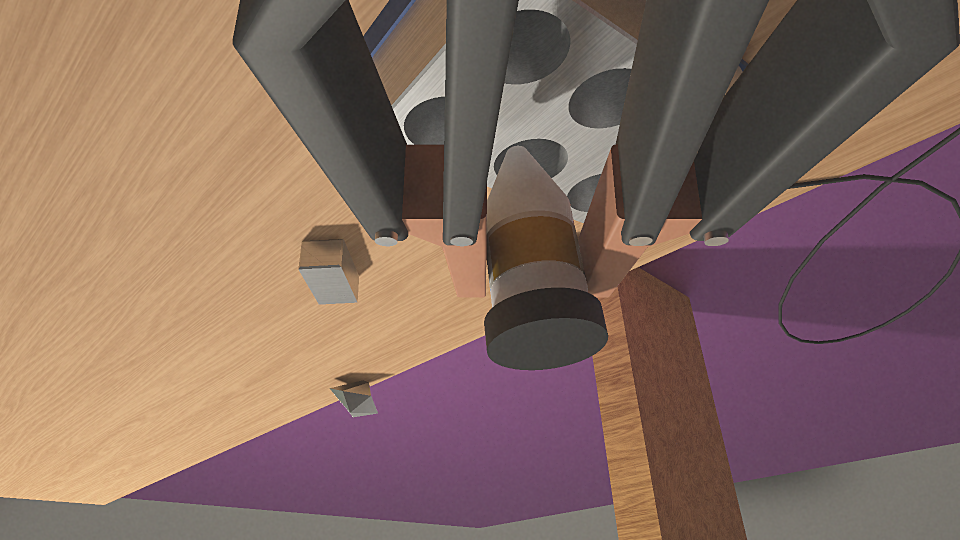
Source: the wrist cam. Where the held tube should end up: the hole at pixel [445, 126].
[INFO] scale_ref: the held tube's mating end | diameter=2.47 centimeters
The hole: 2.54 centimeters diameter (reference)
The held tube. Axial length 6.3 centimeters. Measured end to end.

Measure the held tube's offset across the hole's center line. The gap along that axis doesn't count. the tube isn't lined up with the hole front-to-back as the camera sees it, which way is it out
back, away from the camera

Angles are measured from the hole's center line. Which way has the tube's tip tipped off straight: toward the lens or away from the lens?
Away from the lens, by 4.4°.

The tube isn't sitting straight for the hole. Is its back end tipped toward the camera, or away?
Toward

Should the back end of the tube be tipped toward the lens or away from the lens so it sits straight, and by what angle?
Away from the lens, 4.4°

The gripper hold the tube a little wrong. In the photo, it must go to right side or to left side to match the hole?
Left side
